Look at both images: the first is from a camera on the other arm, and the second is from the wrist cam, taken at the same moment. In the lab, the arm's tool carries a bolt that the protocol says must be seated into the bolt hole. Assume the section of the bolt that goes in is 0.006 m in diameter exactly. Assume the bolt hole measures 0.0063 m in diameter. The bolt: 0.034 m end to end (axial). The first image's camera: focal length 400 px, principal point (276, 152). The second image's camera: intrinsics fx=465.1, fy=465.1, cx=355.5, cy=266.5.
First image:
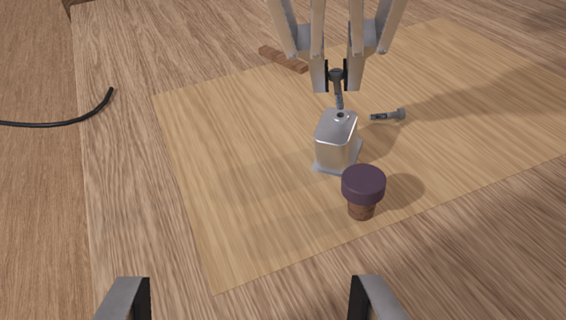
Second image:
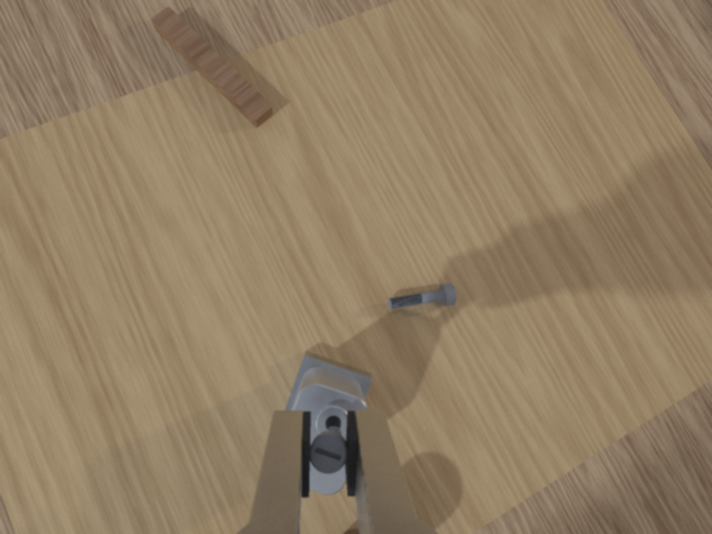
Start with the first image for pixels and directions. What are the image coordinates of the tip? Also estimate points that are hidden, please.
(340, 108)
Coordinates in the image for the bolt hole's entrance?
(340, 114)
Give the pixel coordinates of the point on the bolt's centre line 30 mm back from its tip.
(336, 75)
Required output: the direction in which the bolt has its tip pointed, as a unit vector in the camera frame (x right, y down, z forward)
[0.21, 0.73, 0.65]
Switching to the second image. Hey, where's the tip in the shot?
(333, 434)
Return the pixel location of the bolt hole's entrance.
(333, 423)
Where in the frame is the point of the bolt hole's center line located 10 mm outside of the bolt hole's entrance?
(333, 432)
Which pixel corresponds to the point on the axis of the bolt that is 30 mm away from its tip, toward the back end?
(328, 451)
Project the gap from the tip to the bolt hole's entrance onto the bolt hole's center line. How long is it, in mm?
9 mm
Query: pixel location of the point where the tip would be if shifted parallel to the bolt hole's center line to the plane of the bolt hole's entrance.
(333, 427)
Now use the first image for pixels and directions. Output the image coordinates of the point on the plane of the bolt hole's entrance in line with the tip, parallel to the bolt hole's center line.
(340, 115)
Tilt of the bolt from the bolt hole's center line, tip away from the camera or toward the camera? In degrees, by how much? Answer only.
toward, 9 degrees
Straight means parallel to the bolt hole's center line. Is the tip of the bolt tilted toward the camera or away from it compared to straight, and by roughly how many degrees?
Toward the camera, 9°
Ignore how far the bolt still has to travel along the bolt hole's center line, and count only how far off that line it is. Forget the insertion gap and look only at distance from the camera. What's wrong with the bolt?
Too close to the camera.
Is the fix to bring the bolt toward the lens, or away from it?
Away from the lens, 1 mm.
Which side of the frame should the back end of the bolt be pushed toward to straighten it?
Right
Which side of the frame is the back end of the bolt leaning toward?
Left
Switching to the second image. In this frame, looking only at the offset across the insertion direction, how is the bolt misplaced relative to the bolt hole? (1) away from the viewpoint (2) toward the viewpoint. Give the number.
1
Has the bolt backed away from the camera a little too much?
Yes
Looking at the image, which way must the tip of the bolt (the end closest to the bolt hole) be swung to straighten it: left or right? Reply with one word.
left
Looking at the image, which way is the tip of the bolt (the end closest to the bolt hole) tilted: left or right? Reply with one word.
right
